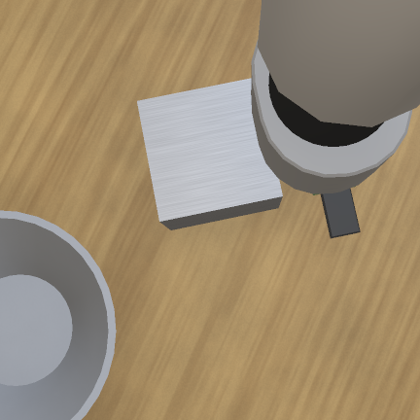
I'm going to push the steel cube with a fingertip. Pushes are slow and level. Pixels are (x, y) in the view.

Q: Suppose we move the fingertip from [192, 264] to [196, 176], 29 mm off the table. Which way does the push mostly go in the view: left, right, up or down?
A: up

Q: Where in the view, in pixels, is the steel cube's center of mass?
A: [211, 157]

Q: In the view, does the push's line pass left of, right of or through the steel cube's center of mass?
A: Left of it

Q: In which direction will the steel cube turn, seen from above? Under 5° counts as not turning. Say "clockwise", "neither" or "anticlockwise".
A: clockwise
